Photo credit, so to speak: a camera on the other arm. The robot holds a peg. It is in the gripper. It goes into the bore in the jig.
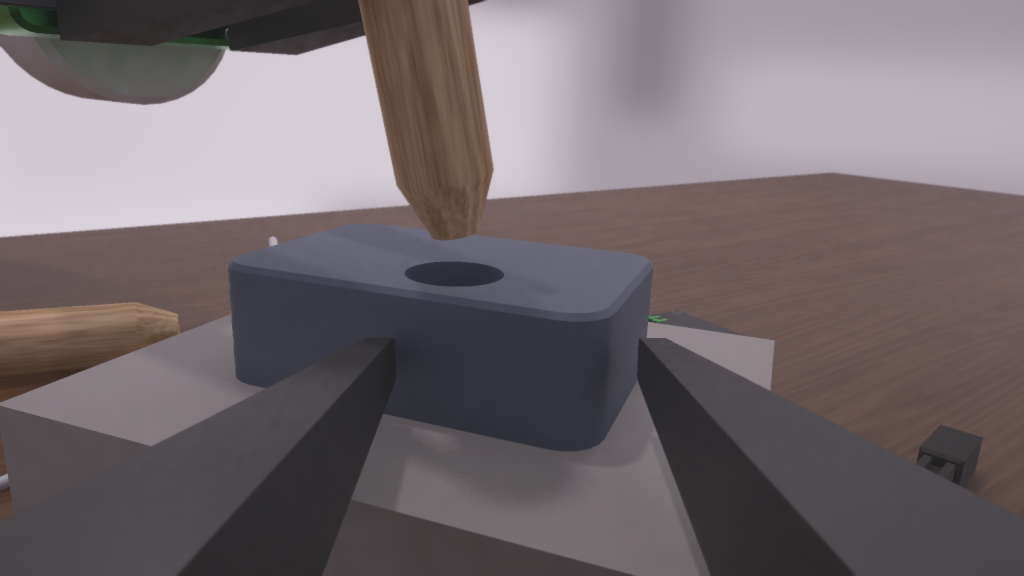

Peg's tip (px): (455, 232)
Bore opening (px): (454, 273)
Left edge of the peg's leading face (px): (431, 236)
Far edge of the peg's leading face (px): (455, 226)
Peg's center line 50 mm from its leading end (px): (418, 26)
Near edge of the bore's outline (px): (454, 286)
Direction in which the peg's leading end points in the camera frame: [0.14, 0.92, 0.36]
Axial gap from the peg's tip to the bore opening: 10.8 mm
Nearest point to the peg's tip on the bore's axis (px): (455, 232)
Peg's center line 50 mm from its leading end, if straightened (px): (458, 25)
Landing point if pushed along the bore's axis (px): (454, 273)
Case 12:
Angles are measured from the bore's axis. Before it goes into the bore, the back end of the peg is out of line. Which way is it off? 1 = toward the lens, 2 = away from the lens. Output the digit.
1
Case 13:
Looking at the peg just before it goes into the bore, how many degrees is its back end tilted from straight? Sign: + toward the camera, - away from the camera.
+5°
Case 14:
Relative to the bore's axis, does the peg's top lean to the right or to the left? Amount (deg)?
Left, 11°
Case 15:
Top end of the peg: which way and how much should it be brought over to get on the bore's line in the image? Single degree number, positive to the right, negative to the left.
11°
